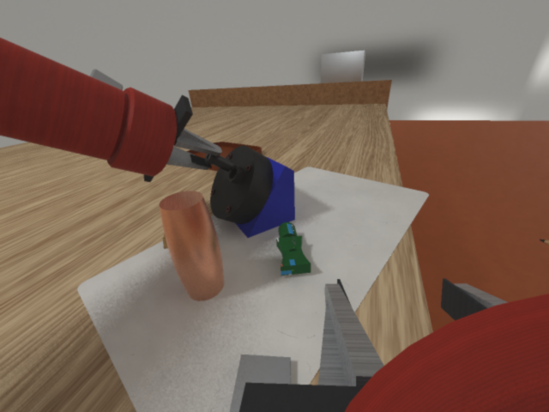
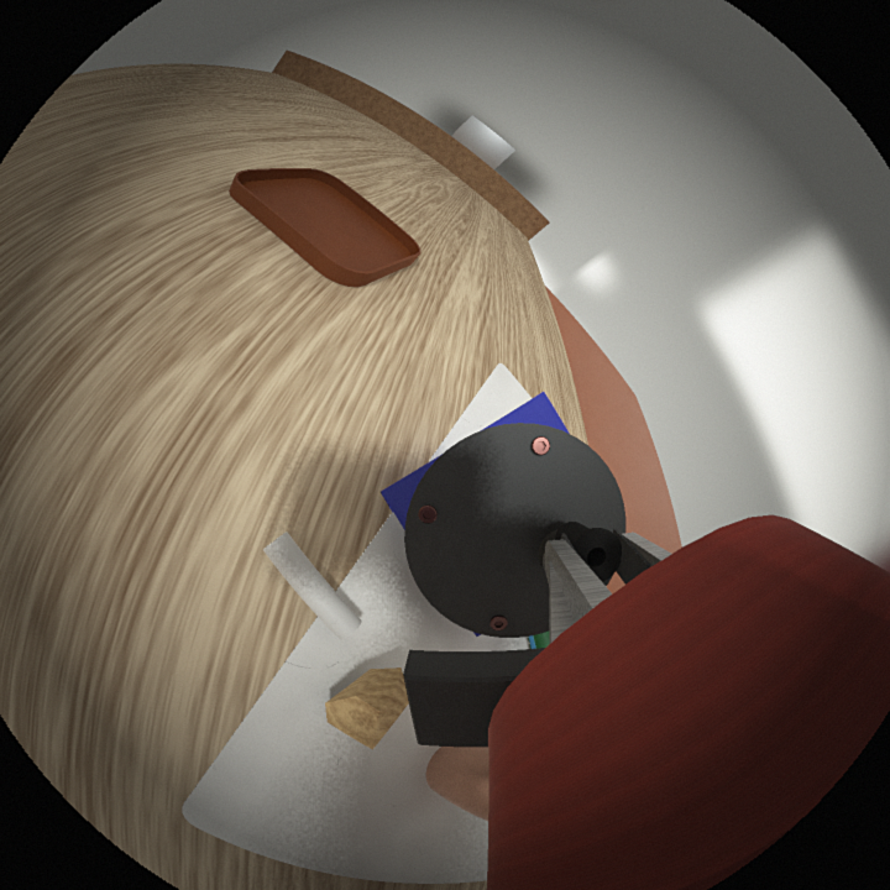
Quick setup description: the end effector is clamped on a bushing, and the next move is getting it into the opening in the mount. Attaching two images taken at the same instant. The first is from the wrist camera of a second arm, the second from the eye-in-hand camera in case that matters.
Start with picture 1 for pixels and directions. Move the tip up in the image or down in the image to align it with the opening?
Down

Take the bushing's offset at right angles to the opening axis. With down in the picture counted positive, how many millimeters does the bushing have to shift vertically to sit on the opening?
5.2 mm

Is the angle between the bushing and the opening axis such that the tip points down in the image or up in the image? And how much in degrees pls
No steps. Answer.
Down, 1.2°

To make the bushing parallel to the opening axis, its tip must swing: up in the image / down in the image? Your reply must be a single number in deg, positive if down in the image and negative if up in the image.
-1.2

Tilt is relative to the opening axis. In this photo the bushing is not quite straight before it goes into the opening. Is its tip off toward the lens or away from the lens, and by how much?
Toward the lens, 3.5°

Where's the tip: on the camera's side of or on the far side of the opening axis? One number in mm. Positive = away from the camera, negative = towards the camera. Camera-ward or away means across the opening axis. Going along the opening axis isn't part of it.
6.8

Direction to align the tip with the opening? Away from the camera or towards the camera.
Towards

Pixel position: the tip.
[229, 166]

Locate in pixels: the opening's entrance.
[232, 173]

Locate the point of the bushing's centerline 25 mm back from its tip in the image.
[208, 156]

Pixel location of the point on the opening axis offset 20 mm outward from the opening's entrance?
[215, 165]

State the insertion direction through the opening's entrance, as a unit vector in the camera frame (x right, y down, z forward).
[0.73, 0.28, 0.63]

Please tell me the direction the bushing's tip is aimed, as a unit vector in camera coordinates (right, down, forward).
[0.75, 0.31, 0.58]

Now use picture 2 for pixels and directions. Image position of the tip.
[571, 538]

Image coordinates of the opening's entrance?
[567, 558]

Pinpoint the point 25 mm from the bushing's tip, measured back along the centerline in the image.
[595, 556]

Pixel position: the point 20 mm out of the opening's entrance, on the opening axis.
[585, 579]

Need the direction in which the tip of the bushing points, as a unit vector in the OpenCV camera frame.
[0.11, 0.09, 0.99]

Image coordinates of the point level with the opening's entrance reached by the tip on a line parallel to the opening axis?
[569, 536]

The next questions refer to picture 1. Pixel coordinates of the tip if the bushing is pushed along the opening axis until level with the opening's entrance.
[231, 167]
